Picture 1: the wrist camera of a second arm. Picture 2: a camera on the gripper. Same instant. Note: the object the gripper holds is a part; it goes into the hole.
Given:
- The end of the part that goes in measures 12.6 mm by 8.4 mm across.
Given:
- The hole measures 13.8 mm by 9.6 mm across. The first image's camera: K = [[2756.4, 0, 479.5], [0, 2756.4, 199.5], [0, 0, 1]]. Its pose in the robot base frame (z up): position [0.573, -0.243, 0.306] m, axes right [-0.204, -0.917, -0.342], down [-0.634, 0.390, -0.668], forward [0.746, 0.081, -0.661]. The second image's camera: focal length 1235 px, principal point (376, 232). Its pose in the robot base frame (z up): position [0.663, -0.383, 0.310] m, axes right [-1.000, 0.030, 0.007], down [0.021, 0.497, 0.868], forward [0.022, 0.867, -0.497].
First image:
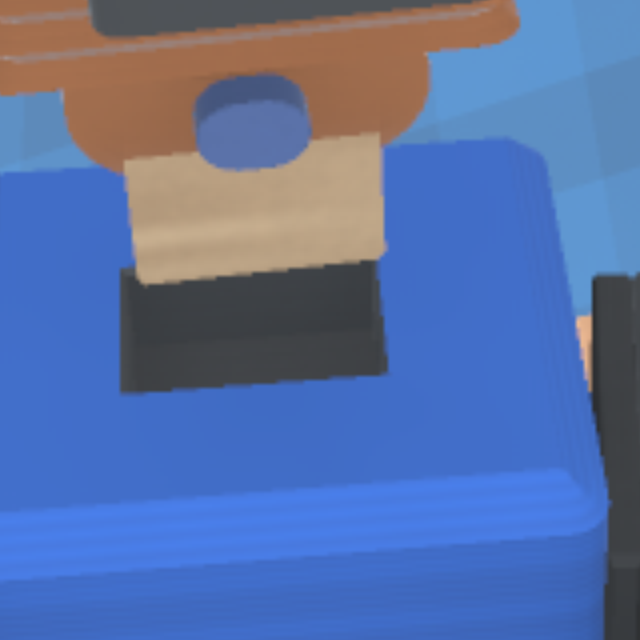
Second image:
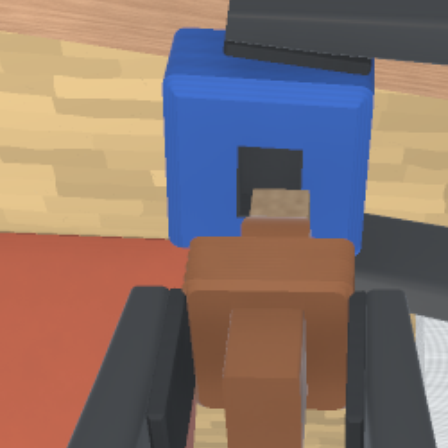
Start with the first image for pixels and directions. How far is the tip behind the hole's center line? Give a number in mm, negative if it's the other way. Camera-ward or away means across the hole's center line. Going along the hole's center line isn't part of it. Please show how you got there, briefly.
The first image: tip at (255, 221), hole at (251, 319)
The second image: tip at (282, 220), hole at (269, 184)
Let g be the gap along the axis, d the offset away from the first image's camera, and s the offset to the right in the first image
s ≈ 0.6 mm
In the first image it looks 5.1 mm out along the axis: 0.73 g + 0.68 d = 5.1
In the second image it looks 2.7 mm across the axis (right is positive): -1.0 d - 0.09 s = 2.7
Solving: g = 9.6 mm, d = -2.8 mm
Answer: -2.8
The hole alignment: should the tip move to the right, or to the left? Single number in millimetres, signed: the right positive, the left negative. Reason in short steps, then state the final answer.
Tip at (255, 221), hole at (251, 319)
Gap along the axis ≈ 9.5 mm
Pushed straight in, it lands at (265, 352)
Its miss has a component of 11.8 px to the right
Scale that way ≈ 18.36 px/mm
Offset = 11.8 / 18.36 = 0.6 mm
Answer: -0.6
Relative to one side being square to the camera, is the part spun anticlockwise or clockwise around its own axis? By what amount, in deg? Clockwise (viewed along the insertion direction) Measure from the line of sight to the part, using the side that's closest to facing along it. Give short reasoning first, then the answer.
Across its tip, its midline runs from (139, 233) to (369, 208)
Square to the camera, that would run from (139, 230) to (369, 211)
So it's rolled about 2° anticlockwise
Answer: Anticlockwise, 2°
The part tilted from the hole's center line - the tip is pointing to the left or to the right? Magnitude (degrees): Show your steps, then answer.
Tip at (255, 221)
10 mm back along its center line: (242, 69)
If it were straight, that would be at (242, 69)
The difference has a component of 0.0 px to the right
At about 20.18 px/mm, that's 0.0 / 20.18 = 0.0 mm
Its back end leans asin(0.0 / 10) = 0° that way
Answer: 0°
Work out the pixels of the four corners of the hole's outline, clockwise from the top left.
(125, 271), (370, 253), (382, 370), (125, 390)
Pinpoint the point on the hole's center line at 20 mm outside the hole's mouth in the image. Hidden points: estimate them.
(226, 28)
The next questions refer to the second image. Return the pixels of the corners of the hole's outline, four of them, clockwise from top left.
(239, 147), (300, 151), (297, 219), (238, 216)
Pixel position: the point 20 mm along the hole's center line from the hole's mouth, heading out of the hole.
(259, 268)
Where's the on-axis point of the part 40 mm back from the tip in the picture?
(263, 419)
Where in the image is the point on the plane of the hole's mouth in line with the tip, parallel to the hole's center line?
(286, 182)
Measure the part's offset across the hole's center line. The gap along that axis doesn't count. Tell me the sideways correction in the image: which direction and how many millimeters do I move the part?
Left, 2.7 mm
